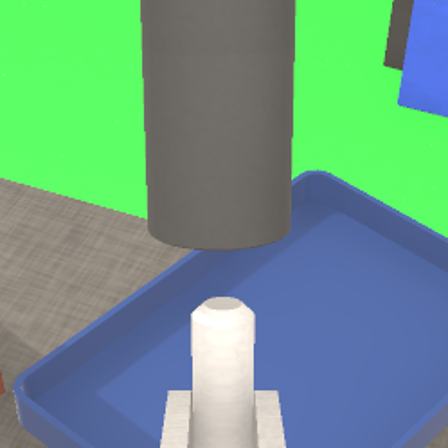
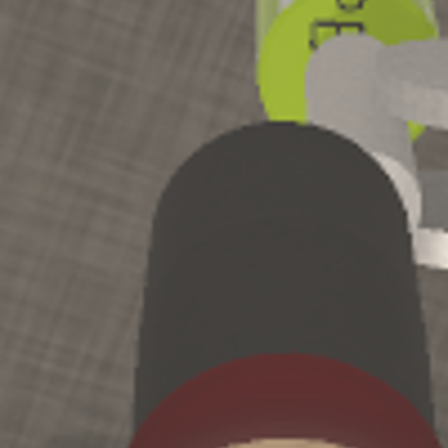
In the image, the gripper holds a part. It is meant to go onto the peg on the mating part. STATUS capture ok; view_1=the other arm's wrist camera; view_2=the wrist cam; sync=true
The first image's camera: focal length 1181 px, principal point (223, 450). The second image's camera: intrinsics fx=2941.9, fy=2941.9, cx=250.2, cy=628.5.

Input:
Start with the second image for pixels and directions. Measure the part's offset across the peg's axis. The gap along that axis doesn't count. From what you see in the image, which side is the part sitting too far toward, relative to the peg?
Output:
The left

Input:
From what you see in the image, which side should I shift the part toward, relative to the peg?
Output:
The right

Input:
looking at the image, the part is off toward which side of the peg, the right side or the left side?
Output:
the left side
